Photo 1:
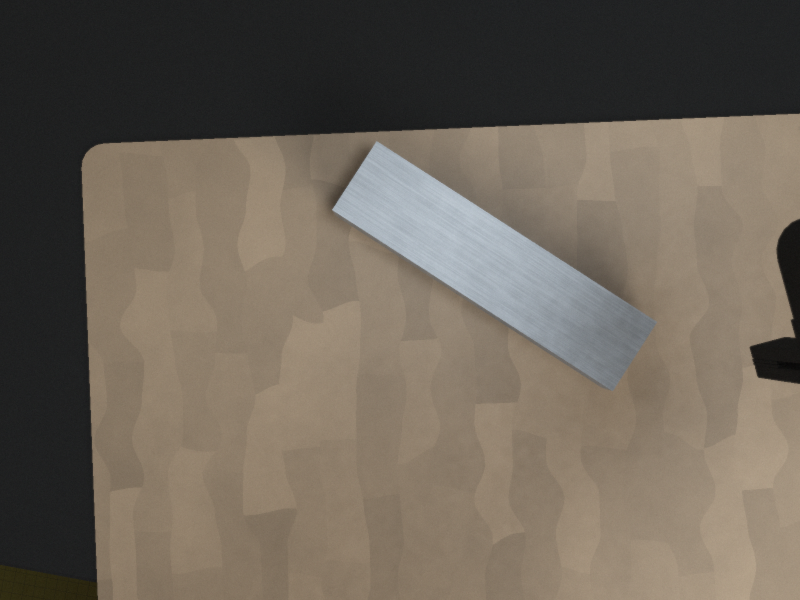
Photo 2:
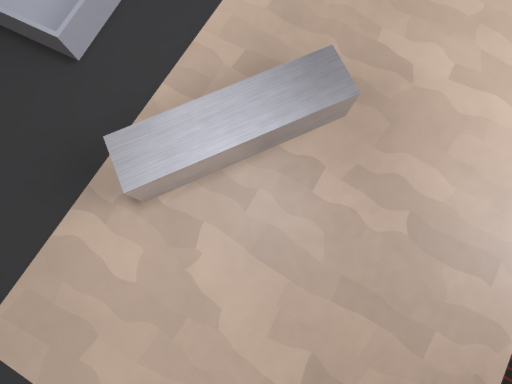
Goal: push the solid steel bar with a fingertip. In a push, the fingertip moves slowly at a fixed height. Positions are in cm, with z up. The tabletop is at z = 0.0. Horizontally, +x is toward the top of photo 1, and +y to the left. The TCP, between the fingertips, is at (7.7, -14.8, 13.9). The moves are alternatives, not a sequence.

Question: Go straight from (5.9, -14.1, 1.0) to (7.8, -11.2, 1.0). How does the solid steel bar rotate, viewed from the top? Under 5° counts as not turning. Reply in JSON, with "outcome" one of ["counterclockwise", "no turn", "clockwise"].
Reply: {"outcome": "no turn"}

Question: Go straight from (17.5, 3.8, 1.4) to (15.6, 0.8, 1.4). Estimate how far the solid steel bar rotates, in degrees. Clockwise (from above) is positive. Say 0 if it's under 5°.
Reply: 0

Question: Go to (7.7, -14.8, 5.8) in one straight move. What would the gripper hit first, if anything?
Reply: Nothing

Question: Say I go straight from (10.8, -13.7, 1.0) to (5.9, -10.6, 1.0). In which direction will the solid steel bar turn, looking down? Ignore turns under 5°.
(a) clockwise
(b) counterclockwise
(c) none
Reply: a

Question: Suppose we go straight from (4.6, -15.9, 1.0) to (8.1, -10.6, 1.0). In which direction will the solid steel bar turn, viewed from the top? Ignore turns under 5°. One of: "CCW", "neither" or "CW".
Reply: neither

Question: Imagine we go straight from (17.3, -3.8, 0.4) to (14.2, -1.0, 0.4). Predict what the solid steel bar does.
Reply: It slides, and turns counterclockwise by about 20° (seen from above).

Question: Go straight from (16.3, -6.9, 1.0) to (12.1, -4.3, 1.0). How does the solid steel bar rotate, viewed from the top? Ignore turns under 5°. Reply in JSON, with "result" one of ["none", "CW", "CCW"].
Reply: {"result": "CCW"}

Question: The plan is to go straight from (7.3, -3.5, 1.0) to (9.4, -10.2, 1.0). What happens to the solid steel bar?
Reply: It slides, and turns counterclockwise by about 20° (seen from above).

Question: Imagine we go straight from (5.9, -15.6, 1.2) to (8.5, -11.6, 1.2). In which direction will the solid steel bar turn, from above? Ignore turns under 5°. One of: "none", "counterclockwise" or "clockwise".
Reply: none

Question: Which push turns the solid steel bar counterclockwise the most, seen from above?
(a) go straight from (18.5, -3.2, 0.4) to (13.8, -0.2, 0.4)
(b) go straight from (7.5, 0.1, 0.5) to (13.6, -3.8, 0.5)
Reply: (a)

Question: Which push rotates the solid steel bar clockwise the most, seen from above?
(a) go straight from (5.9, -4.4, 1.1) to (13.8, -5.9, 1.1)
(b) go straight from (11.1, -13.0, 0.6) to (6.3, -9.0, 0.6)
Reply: (b)
